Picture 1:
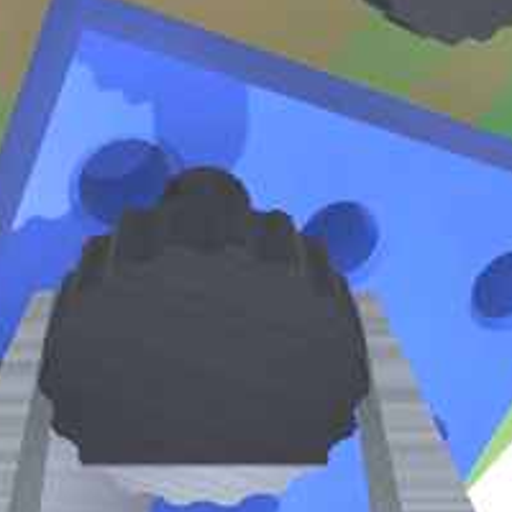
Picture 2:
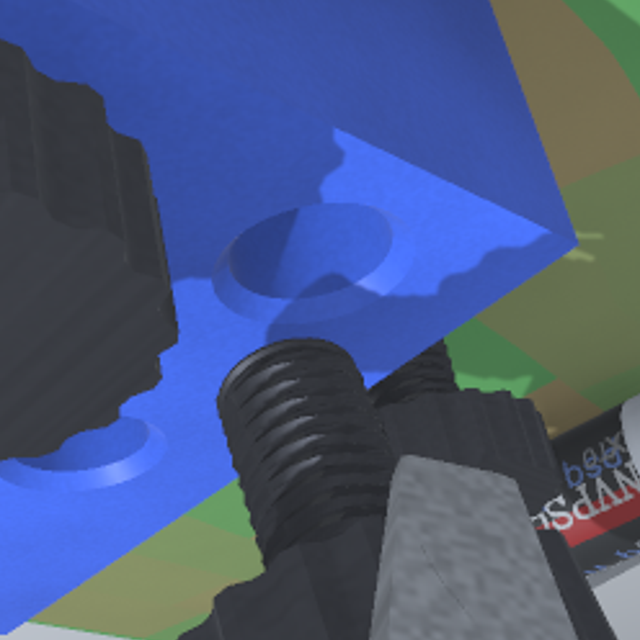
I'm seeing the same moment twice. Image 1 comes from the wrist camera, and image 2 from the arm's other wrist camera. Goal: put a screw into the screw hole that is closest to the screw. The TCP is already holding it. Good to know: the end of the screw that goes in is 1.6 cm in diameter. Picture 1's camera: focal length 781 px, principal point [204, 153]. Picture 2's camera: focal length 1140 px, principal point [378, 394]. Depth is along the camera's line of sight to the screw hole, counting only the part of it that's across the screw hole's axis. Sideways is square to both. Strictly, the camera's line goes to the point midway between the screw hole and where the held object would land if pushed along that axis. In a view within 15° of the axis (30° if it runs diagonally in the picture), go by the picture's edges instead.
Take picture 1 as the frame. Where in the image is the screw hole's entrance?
[129, 189]
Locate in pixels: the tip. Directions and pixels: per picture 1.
[204, 206]
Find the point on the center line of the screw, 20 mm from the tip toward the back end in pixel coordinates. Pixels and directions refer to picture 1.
[204, 272]
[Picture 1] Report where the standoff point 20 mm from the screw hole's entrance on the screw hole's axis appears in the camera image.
[153, 247]
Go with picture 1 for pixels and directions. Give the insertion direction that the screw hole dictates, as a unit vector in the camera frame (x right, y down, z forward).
[-0.26, -0.39, 0.88]
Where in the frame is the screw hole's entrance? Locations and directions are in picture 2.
[315, 268]
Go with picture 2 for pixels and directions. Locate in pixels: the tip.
[287, 387]
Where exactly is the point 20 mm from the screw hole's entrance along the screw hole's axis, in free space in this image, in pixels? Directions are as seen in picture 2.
[356, 439]
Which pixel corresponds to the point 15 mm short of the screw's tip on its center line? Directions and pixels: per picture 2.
[325, 493]
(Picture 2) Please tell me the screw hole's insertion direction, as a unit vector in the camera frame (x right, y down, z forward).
[-0.22, -0.87, 0.45]
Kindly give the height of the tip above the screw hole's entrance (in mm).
8
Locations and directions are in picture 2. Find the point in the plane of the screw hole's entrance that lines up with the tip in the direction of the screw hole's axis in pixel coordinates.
[275, 327]
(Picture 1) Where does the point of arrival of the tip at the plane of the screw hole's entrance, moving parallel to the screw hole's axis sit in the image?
[193, 186]
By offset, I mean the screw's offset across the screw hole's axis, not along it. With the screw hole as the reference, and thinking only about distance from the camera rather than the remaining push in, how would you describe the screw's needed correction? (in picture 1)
Closer to the camera
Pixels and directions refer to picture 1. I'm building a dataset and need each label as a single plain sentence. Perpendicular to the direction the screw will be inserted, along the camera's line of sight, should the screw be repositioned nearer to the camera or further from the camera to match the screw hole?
It should be repositioned nearer to the camera.
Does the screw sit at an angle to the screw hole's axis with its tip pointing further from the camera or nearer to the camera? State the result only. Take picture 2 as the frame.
Further
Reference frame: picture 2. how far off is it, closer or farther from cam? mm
farther, 10 mm
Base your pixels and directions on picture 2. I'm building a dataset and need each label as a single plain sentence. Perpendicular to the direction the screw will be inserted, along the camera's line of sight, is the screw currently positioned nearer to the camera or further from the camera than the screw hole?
It is positioned further from the camera.
